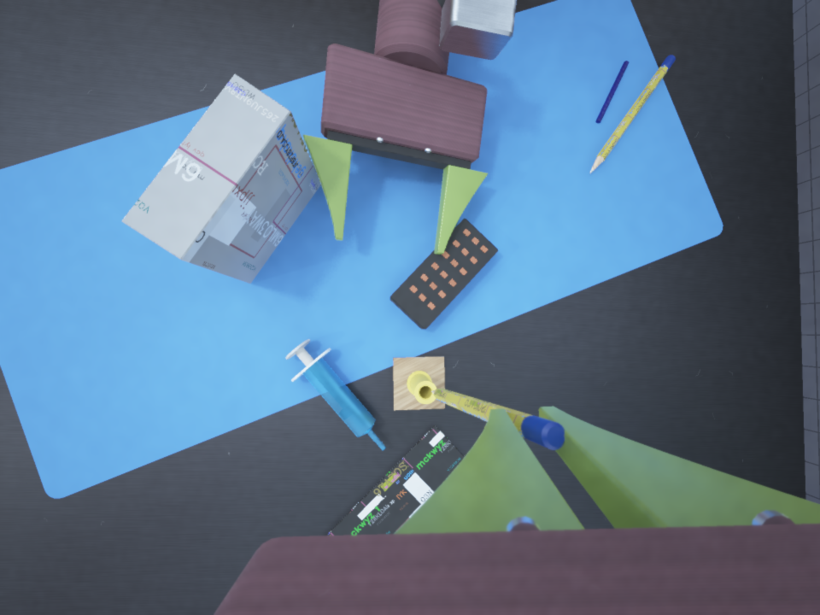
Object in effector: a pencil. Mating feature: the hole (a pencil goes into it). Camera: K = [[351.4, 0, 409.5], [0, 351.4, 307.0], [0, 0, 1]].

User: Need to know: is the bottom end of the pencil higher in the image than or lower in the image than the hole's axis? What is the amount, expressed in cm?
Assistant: 0.2 cm higher
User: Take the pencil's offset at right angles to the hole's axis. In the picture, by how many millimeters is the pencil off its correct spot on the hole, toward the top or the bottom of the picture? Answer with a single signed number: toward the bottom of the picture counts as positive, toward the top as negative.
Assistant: -2 mm
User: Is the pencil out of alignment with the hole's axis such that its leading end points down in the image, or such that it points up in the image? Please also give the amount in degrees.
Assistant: 5° down
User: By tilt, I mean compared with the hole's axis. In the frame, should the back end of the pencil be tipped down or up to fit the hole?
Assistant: down
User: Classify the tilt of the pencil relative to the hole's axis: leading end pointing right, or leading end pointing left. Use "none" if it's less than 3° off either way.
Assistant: Left
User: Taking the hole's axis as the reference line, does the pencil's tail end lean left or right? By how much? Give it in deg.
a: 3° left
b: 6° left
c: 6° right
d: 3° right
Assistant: c
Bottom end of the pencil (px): (432, 391)
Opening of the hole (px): (425, 392)
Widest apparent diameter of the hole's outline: 13 px
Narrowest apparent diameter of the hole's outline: 12 px
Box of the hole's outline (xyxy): [419, 386, 432, 398]
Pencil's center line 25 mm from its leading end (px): (443, 395)
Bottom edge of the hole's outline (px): (425, 398)
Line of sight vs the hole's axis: 13°
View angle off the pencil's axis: 16°
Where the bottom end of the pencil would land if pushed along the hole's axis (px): (430, 388)
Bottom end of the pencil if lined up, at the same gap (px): (427, 395)
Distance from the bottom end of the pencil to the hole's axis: 0.4 cm
